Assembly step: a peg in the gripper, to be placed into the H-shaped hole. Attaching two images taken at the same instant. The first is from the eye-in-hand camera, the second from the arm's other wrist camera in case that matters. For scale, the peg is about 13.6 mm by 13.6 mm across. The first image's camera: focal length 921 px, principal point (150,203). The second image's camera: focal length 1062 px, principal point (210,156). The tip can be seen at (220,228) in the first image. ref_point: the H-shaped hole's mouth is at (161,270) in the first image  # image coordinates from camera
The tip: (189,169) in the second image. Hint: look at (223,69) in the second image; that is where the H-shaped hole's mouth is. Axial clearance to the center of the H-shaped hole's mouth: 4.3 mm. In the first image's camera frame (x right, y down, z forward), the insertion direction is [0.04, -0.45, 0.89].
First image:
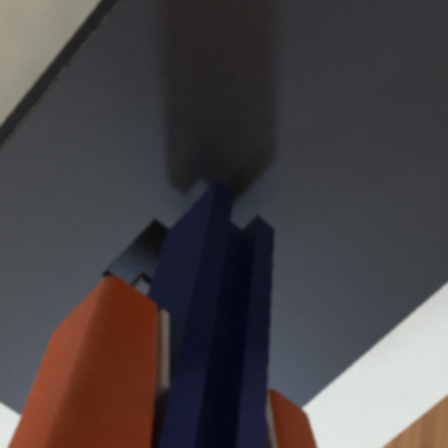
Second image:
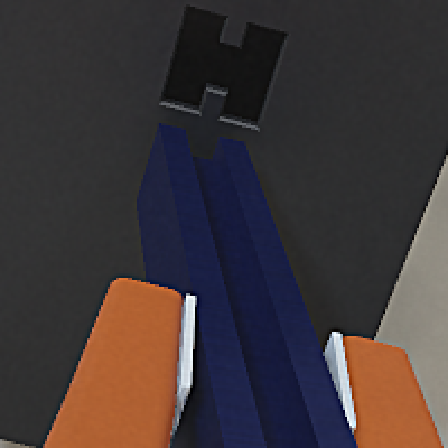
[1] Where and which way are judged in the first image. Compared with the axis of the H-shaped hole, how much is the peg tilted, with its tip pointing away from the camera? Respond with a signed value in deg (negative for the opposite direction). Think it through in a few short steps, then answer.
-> If it were straight, the peg would be seen about 28° from end-on
It's seen about 23° from end-on
Its tail end leans 28 - 23 = 5° nearer to the camera, so its tip points further from the camera
So: 5
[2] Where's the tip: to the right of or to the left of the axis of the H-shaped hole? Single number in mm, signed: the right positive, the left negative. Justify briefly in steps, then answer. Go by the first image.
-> Tip at (220,228), H-shaped hole at (161,270)
Gap along the axis ≈ 4.3 mm
Pushed straight in, it lands at (220,217)
Its miss has a component of 59.1 px to the right
Scale that way ≈ 5.37 px/mm
Offset = 59.1 / 5.37 = 11.0 mm
So: 11.0
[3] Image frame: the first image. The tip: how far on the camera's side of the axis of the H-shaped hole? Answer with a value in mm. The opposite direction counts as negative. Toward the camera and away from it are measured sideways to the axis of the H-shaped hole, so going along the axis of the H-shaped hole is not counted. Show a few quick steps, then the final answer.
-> The first image: tip at (220,228), H-shaped hole at (161,270)
The second image: tip at (189,169), H-shaped hole at (223,69)
Let g be the gap along the axis, d the offset away from the first image's camera, and s the offset to the right in the first image
s ≈ 11.0 mm
In the first image it looks -8.1 mm out along the axis: 0.51 g + 0.86 d - 0.05 s = -8.1
In the second image it looks 15.4 mm out along the axis: 0.31 g - 0.87 d + 0.39 s = 15.4
Solving: g = 4.2 mm, d = -11.3 mm
So: 11.3
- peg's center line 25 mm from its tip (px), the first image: (209,291)
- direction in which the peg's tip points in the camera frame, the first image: [0.14, -0.36, 0.92]
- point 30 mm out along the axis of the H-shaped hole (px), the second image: (224,142)
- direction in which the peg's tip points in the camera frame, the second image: [-0.12, -0.42, 0.90]
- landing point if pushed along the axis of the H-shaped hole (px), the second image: (190,159)
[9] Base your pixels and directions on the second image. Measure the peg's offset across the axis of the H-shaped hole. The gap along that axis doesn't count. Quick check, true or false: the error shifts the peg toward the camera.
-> False
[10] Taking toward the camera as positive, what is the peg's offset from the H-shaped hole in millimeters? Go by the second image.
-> -15.1 mm
